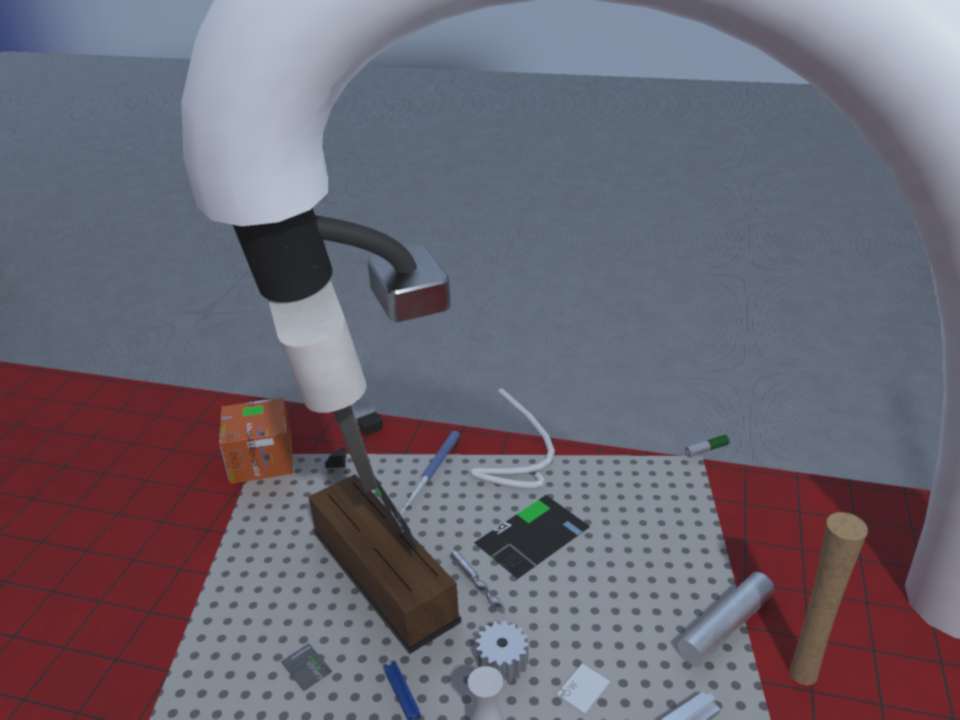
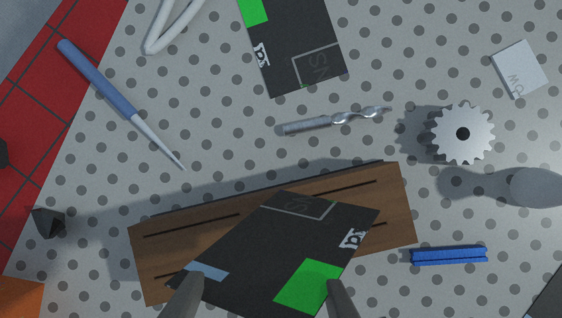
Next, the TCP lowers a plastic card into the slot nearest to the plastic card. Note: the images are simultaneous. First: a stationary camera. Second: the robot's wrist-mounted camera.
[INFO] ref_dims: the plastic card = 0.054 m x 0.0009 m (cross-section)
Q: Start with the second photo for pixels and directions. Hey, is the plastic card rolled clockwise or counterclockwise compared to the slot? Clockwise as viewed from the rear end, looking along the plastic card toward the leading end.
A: clockwise
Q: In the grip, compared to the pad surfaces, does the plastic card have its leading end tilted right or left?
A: right
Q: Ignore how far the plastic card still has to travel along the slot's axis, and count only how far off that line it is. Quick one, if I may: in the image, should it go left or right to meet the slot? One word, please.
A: right
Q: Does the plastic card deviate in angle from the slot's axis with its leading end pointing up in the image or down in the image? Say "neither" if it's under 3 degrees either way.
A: up
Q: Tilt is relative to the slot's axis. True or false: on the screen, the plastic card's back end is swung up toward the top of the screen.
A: False
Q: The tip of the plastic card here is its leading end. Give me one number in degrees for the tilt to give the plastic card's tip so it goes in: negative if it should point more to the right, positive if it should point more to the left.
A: +27°
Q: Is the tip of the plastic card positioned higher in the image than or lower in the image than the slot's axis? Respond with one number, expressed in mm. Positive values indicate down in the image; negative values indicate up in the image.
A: 2
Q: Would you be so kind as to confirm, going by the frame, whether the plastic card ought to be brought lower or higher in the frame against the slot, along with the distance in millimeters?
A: Higher, 2 mm
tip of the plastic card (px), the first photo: (413, 540)
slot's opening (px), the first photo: (418, 554)
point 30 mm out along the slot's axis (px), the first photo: (415, 526)
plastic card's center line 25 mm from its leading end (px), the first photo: (395, 514)
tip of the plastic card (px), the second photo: (327, 199)
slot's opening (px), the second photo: (327, 192)
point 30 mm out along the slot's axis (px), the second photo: (332, 198)
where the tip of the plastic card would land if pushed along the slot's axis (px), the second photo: (324, 197)
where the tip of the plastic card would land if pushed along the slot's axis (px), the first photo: (414, 554)
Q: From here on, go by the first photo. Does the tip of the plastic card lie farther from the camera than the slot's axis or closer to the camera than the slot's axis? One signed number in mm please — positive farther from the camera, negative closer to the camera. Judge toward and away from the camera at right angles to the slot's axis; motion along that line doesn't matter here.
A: 1
